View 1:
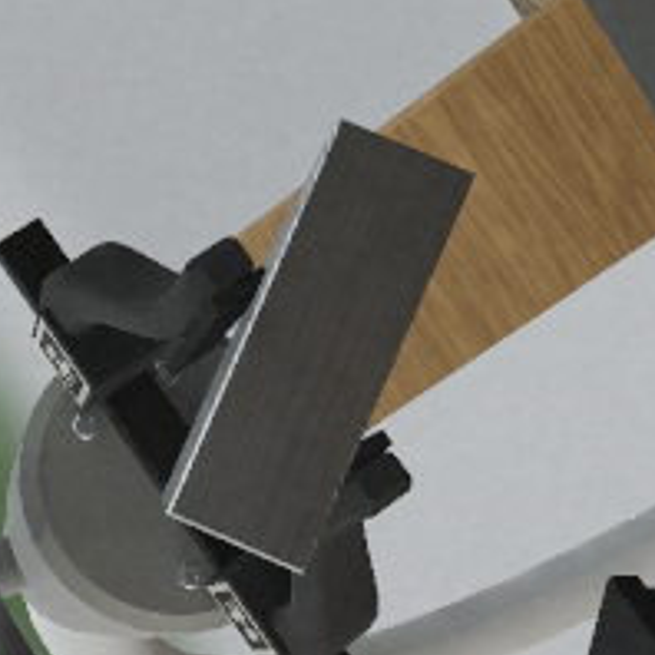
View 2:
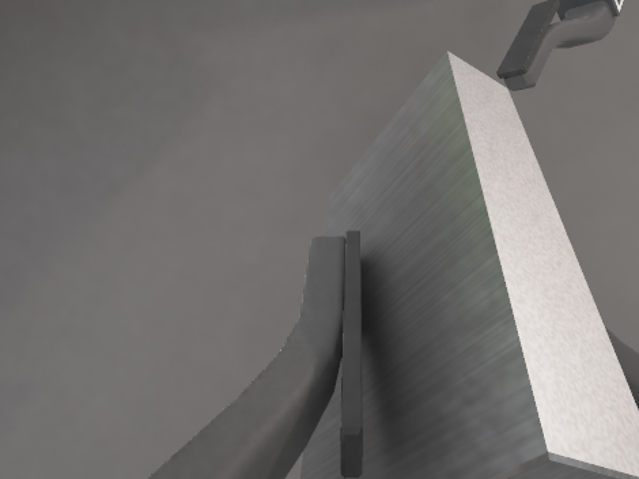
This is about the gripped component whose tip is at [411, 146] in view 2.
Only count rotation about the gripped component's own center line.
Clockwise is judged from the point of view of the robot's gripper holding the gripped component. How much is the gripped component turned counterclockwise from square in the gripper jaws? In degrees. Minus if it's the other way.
-31
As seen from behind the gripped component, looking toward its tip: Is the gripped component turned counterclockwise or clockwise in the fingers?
clockwise
